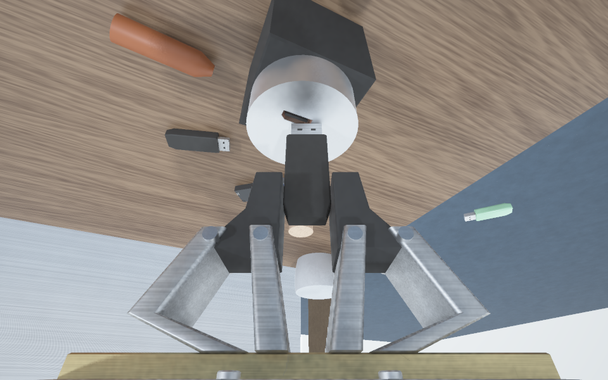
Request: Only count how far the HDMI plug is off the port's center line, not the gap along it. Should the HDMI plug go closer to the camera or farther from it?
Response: Closer
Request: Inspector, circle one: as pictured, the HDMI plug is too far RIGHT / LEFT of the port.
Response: Right
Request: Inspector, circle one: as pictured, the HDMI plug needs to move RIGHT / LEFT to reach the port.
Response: Left
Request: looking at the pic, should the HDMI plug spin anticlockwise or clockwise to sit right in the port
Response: clockwise
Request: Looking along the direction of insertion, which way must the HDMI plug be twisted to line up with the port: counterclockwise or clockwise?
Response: clockwise
